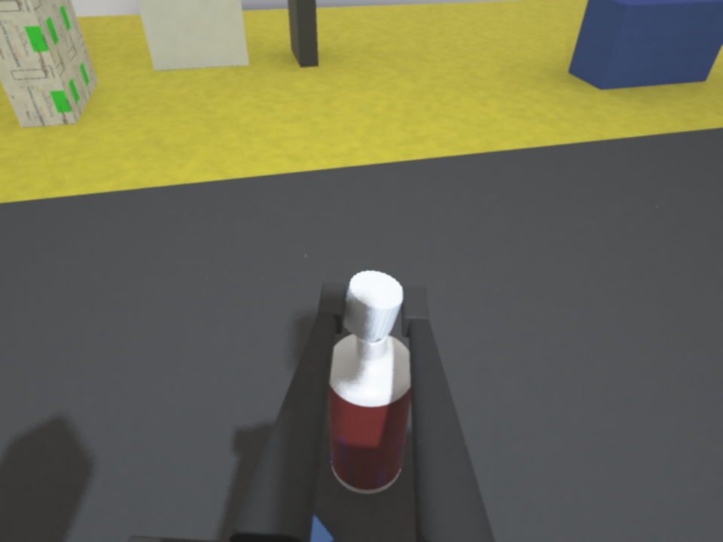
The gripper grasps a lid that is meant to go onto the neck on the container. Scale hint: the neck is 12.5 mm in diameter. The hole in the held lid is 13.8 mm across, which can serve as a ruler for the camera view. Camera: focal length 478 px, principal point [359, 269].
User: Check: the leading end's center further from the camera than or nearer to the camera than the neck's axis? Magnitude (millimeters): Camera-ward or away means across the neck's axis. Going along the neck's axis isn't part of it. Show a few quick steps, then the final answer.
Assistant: Leading end at [366, 320], neck at [371, 332]
Gap along the axis ≈ 8.9 mm
Pushed straight on, it lands at [366, 336]
Its miss has a component of 3.8 px nearer to the camera
Scale that way ≈ 1.88 px/mm
Offset = 3.8 / 1.88 = 2.0 mm
=> 2.0 mm nearer

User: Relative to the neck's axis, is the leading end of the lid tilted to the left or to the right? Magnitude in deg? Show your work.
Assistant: Leading end at [366, 320]
10 mm back along its center line: [373, 301]
If it were straight, that would be at [367, 300]
The difference has a component of 5.6 px to the right
At about 2.75 px/mm, that's 5.6 / 2.75 = 2.0 mm
Its back end leans asin(2.0 / 10) = 12° that way, so its leading end points to the left
=> 12° left
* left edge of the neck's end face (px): [355, 332]
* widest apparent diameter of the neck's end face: 32 px
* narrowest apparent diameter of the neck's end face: 23 px
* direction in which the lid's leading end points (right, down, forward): [-0.22, 0.75, 0.62]
